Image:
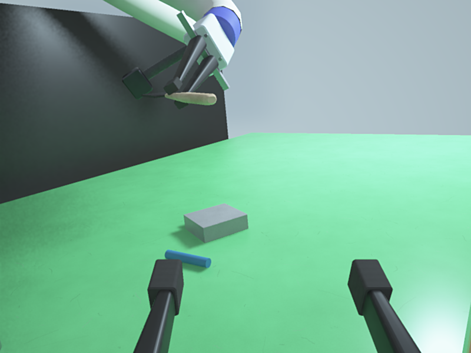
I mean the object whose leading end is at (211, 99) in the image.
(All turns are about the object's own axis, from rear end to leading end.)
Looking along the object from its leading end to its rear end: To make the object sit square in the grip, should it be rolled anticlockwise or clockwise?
anticlockwise
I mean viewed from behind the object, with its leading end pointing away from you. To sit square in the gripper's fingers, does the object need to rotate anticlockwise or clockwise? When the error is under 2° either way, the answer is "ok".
clockwise
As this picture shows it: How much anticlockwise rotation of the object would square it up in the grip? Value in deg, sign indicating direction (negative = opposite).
31
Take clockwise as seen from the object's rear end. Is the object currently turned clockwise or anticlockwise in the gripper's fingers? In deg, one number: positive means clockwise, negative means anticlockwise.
-31
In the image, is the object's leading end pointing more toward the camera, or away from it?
toward
